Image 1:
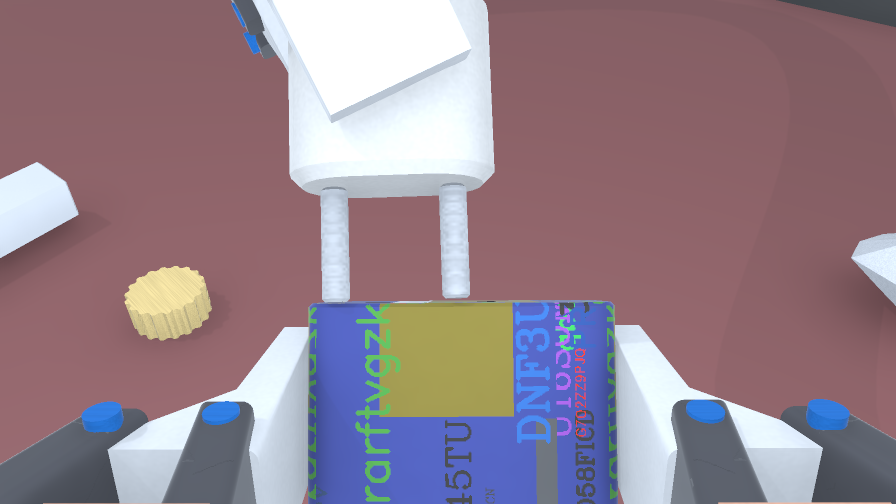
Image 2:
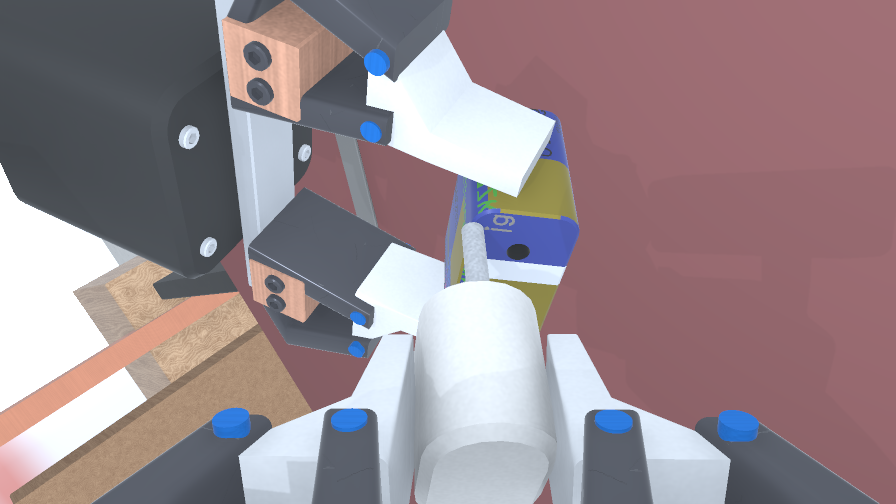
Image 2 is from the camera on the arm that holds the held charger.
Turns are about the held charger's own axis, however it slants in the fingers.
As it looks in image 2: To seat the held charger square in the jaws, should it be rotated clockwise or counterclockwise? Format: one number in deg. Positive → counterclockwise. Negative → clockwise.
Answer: +9
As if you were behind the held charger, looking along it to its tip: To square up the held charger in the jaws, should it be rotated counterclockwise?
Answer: Yes
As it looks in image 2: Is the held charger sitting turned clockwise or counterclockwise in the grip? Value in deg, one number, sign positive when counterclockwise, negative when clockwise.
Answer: -9
